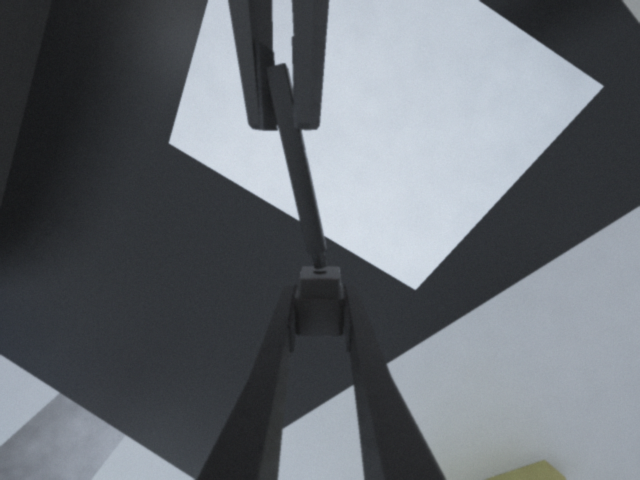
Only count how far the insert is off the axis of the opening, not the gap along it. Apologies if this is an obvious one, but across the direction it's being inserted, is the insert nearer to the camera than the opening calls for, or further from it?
nearer
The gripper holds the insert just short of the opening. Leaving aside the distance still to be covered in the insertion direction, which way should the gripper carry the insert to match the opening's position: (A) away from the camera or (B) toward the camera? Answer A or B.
A
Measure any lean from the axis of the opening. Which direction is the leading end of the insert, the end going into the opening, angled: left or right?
right
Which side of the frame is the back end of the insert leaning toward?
Left
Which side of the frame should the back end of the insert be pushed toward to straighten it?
Right
